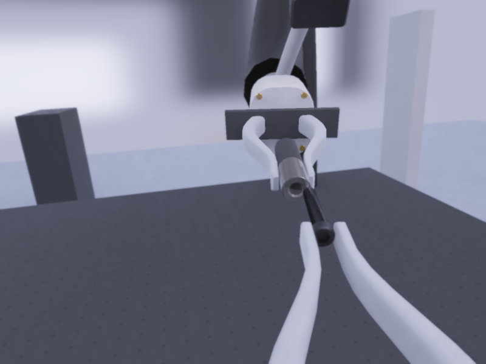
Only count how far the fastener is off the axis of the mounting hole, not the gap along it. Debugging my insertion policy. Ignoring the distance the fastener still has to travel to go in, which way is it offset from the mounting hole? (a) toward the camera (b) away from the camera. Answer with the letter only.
b
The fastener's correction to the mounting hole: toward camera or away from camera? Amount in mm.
Toward camera, 1.8 mm.
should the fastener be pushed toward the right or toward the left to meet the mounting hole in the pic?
toward the left
